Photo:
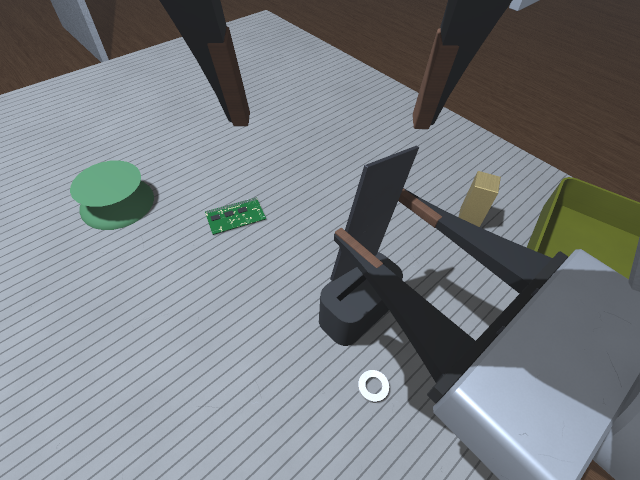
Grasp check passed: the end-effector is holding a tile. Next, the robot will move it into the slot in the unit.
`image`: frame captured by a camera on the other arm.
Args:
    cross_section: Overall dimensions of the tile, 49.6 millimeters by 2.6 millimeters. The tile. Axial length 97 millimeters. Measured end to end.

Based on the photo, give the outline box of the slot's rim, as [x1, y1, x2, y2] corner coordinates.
[336, 260, 384, 301]
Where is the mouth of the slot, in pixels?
[361, 279]
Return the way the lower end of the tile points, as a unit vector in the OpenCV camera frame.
[-0.18, 0.72, 0.67]
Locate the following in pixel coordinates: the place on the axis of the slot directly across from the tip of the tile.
[363, 268]
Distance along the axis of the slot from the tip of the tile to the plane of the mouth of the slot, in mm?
16.2 mm
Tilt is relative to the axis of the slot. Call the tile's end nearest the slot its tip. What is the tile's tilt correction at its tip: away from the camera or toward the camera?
The tip needs 11° away from the camera.
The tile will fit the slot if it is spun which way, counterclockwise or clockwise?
counterclockwise
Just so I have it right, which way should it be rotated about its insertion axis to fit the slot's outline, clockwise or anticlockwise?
Anticlockwise
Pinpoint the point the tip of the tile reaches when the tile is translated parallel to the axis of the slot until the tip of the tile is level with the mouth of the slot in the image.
[352, 278]
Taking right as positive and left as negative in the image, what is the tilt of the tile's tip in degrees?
-6°
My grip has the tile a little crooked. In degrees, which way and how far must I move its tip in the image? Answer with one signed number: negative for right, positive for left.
-6°
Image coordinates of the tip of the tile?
[354, 266]
